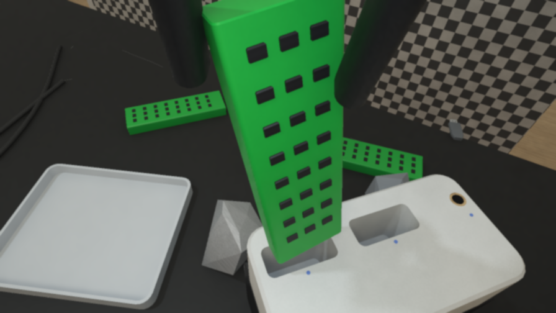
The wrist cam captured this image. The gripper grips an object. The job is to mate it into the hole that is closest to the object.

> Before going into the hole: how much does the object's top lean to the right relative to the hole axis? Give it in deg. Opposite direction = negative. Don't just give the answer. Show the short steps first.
Tip at [305, 237]
50 mm back along its center line: [295, 166]
If it were straight, that would be at [318, 172]
The difference has a component of 24.5 px to the left
At about 2.77 px/mm, that's 24.5 / 2.77 = 8.8 mm
Its top leans asin(8.8 / 50) = 10° that way, so its tip points to the right
Final answer: -10

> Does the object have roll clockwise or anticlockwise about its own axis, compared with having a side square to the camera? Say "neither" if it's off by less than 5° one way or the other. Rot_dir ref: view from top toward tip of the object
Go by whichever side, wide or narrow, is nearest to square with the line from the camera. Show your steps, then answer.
Across its tip, its midline runs from [273, 253] to [334, 221]
Square to the camera, that would run from [270, 241] to [339, 233]
So it's rolled about 23° anticlockwise
Final answer: anticlockwise

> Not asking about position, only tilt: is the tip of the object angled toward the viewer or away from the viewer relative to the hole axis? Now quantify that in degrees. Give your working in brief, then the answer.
If it were straight, the object would be seen about 28° from end-on
It's seen about 30° from end-on
Its top leans 30 - 28 = 2° away from the viewer, so its tip points toward the viewer
Final answer: toward, 2°

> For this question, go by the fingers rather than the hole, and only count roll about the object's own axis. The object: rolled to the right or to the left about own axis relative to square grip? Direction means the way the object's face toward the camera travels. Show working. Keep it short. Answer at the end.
Across its tip, its midline runs from [273, 253] to [334, 221]
Square in the fingers, that would run from [270, 238] to [340, 236]
So it's rolled about 29° to the right
Final answer: right
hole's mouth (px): [299, 252]
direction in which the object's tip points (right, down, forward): [0.13, 0.70, 0.71]
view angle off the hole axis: 25°
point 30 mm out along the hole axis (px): [305, 222]
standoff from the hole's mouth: 13.0 mm
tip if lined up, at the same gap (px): [302, 240]
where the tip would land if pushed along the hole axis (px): [302, 249]
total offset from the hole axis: 2.2 mm
